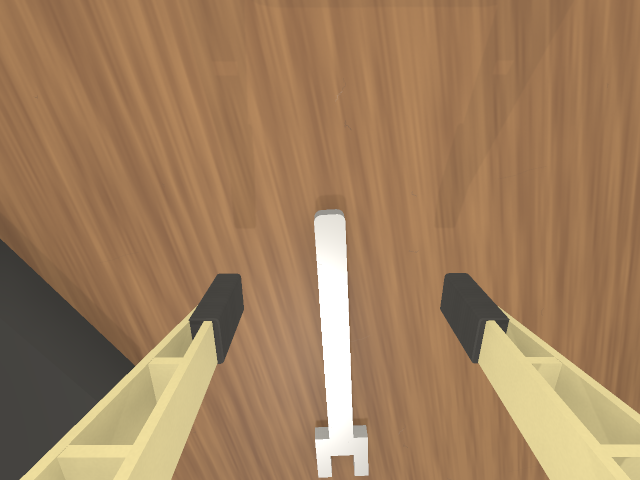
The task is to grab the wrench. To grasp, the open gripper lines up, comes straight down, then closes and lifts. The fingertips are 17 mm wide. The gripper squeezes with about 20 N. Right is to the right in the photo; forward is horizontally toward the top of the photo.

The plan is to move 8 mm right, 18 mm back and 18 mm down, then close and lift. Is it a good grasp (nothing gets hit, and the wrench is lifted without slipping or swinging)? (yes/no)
no

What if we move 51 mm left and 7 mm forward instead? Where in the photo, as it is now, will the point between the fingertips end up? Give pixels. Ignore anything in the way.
(229, 278)

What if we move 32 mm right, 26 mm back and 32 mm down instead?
(392, 304)

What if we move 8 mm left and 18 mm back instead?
(324, 325)
